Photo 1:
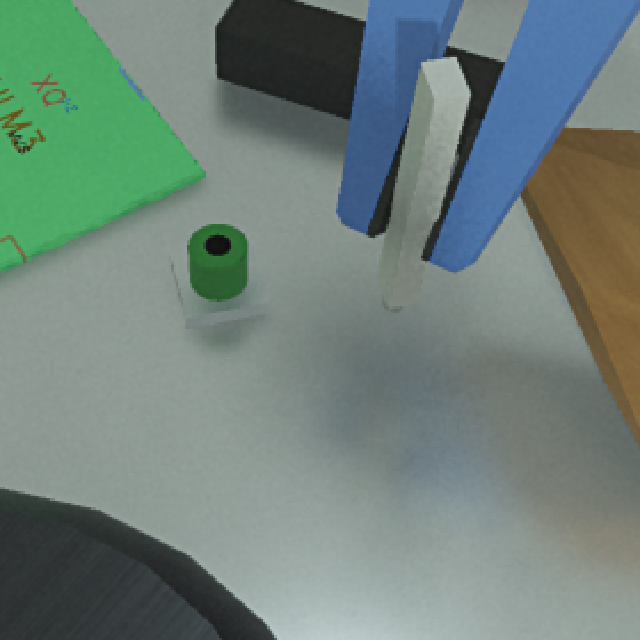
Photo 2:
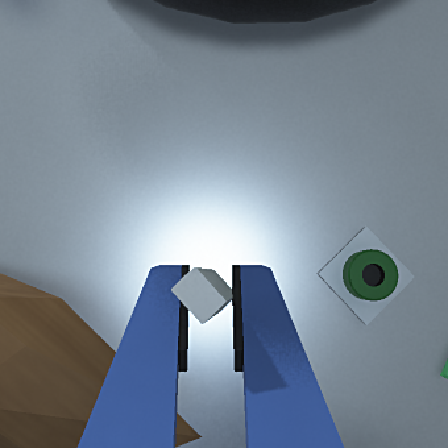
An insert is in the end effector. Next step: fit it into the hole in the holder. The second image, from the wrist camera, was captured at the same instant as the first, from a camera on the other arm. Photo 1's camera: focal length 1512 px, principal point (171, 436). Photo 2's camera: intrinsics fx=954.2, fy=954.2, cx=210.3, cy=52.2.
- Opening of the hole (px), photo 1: (217, 245)
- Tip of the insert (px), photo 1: (392, 307)
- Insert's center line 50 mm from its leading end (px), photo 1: (442, 93)
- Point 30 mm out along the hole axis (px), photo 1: (213, 120)
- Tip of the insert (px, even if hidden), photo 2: (218, 290)
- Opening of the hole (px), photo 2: (373, 275)
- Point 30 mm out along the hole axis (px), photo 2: (402, 274)
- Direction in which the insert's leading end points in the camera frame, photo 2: [0.06, 0.23, 0.97]
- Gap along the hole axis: 0.2 mm
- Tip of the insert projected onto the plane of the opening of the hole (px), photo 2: (218, 290)
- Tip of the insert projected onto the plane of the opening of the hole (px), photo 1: (392, 307)
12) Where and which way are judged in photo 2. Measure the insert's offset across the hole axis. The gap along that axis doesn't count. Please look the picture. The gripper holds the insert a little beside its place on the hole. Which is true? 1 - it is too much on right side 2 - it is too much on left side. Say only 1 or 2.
2
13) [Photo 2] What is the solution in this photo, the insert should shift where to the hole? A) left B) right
B
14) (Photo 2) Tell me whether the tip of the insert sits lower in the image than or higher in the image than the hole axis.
Lower
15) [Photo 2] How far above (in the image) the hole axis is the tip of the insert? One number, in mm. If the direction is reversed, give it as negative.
-3.0
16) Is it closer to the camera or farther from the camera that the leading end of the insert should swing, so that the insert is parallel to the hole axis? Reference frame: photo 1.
Closer
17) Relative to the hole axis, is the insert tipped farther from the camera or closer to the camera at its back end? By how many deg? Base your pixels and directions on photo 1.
Closer, 1.5°
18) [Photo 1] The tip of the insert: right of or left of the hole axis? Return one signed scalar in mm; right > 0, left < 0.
29.2
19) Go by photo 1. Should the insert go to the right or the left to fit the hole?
It should go to the left.
